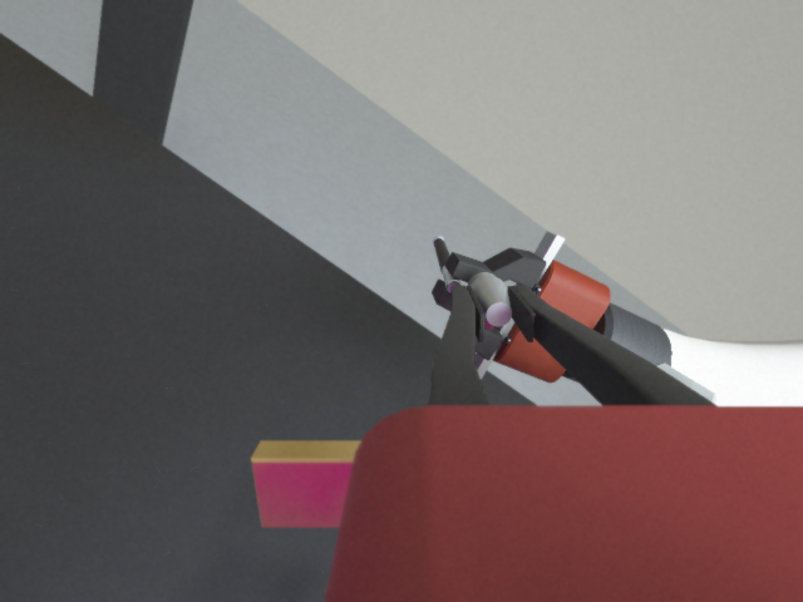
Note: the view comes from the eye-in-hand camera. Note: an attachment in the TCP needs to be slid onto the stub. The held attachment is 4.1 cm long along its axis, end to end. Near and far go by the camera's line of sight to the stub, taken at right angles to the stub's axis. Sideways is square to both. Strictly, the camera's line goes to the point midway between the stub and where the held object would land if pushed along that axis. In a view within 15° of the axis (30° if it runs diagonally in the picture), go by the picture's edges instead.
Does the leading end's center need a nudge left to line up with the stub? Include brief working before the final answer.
Leading end at (483, 288), stub at (454, 287)
Gap along the axis ≈ 1.9 mm
Pushed straight on, it lands at (482, 287)
Its miss has a component of 26.0 px right
Scale that way ≈ 1.89 px/mm
Offset = 26.0 / 1.89 = 13.8 mm
Answer: Yes
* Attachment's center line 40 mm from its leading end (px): (498, 314)
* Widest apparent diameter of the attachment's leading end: 34 px
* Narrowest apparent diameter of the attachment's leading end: 31 px
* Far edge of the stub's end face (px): (456, 292)
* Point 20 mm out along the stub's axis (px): (458, 298)
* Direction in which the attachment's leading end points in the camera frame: [0.00, -0.31, 0.95]
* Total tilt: 0°
